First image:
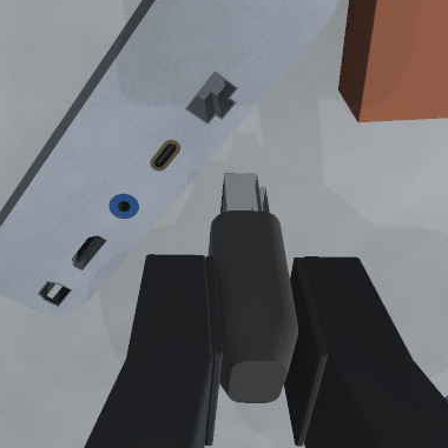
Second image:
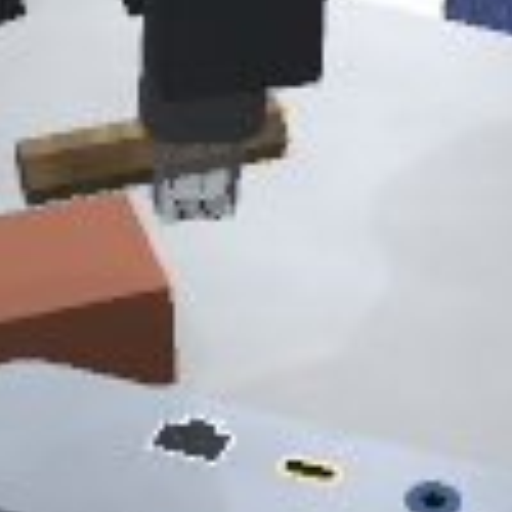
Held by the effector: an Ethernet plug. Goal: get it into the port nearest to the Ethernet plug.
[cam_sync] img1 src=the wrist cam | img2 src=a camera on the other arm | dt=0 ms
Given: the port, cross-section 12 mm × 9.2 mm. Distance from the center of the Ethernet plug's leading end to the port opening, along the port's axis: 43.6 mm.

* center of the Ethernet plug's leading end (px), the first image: (237, 195)
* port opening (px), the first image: (211, 98)
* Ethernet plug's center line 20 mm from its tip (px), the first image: (244, 262)
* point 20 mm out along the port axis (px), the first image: (217, 132)
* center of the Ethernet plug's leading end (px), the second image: (192, 208)
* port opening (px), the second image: (191, 441)
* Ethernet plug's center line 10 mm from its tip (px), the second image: (197, 151)
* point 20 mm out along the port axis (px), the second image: (186, 345)
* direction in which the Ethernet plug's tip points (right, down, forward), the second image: [-0.06, 0.72, 0.69]
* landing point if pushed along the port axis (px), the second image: (203, 429)
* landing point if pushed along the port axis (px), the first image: (220, 107)
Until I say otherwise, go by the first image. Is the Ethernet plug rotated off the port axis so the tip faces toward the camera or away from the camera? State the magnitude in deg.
toward, 5.8 deg
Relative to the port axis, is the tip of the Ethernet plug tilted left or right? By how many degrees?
right, 3.4 deg
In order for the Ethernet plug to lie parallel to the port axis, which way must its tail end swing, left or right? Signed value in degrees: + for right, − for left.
+3.4
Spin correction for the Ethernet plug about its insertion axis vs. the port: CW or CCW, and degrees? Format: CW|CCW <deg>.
CW 34.9
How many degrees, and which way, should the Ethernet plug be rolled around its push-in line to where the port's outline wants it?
34.9° clockwise.
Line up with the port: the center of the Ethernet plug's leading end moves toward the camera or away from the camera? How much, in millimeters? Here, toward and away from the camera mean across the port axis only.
toward, 3.1 mm
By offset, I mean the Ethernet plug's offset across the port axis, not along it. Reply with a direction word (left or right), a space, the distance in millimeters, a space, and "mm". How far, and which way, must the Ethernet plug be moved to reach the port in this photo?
left 1.9 mm
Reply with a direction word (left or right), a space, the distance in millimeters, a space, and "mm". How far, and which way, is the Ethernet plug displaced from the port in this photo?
right 1.9 mm
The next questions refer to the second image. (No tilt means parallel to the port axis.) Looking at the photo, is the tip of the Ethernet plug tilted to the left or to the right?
To the left.
